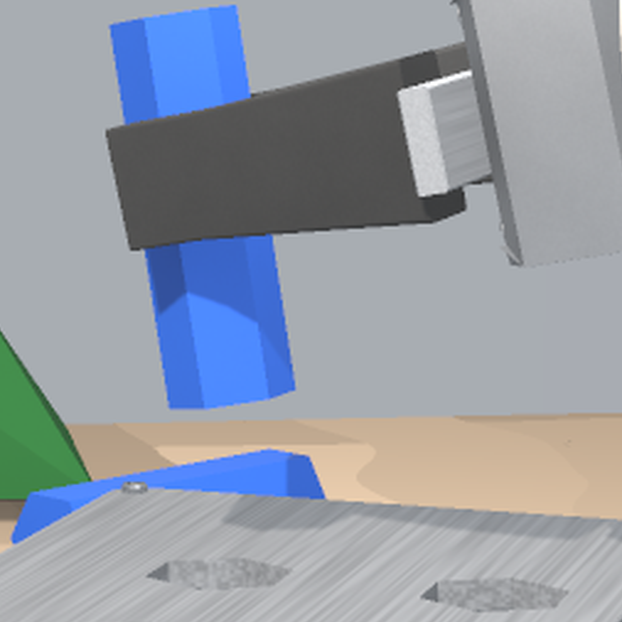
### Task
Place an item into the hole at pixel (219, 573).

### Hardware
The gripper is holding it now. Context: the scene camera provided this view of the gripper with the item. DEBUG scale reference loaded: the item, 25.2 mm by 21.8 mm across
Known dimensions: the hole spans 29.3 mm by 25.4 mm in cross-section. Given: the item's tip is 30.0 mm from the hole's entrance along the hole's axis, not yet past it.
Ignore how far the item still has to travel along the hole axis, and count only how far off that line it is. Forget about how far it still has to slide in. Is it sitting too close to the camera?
No
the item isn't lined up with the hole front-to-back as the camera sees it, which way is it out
back, away from the camera
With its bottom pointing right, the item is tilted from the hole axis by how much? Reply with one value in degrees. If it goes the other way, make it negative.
9
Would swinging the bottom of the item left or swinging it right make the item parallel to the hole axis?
Left
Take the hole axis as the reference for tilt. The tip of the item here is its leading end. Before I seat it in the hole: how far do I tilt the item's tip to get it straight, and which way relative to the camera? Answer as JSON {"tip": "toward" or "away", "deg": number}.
{"tip": "away", "deg": 4}
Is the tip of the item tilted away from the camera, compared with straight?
No
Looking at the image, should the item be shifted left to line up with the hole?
Yes
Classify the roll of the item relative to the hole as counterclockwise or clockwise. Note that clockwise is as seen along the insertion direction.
Clockwise
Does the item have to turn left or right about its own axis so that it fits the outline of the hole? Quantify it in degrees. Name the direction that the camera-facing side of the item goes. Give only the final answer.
8° right
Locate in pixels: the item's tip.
x=232, y=399
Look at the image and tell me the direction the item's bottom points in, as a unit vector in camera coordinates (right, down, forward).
[0.15, 0.99, 0.03]
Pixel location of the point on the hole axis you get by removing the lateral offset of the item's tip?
x=220, y=418
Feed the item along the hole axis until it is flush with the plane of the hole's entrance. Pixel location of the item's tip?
x=232, y=550
